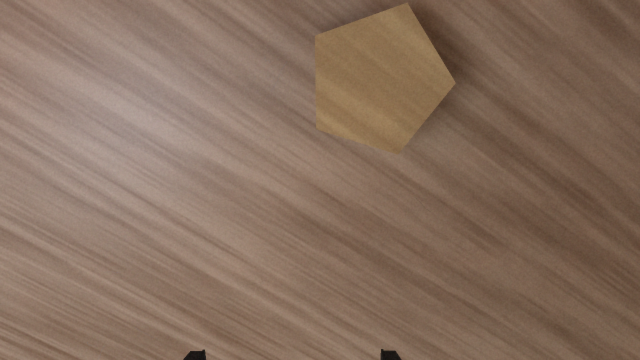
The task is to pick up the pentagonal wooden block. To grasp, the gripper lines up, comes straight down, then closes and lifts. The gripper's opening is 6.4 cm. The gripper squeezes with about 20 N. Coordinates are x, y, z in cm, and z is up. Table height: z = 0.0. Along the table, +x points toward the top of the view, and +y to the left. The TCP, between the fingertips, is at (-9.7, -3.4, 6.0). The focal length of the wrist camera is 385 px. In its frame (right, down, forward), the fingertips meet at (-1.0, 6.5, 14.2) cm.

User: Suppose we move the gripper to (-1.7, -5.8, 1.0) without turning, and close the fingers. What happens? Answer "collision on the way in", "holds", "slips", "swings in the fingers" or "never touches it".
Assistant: holds
